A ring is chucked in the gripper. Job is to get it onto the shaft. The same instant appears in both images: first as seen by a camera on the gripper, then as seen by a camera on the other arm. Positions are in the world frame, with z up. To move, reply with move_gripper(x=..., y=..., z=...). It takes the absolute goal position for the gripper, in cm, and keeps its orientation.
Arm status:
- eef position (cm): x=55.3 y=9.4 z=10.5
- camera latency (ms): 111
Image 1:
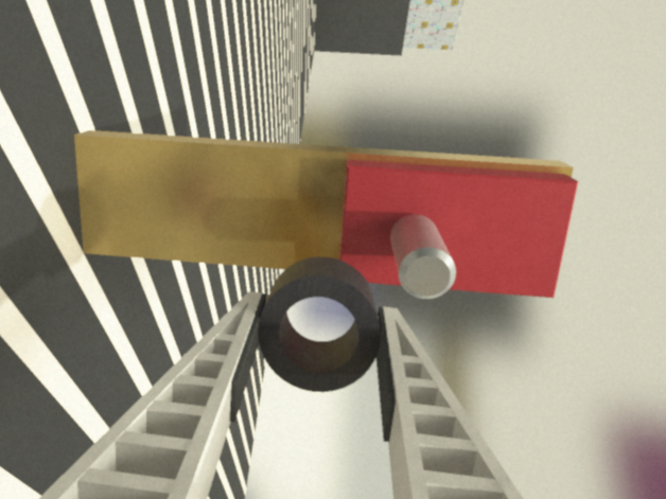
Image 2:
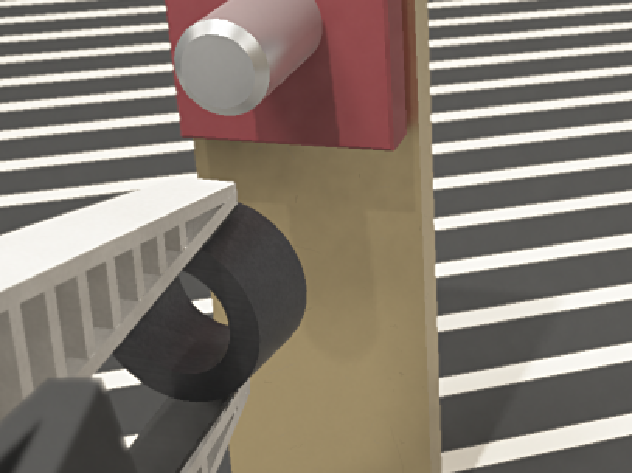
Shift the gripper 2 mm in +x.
move_gripper(x=55.5, y=9.4, z=10.5)
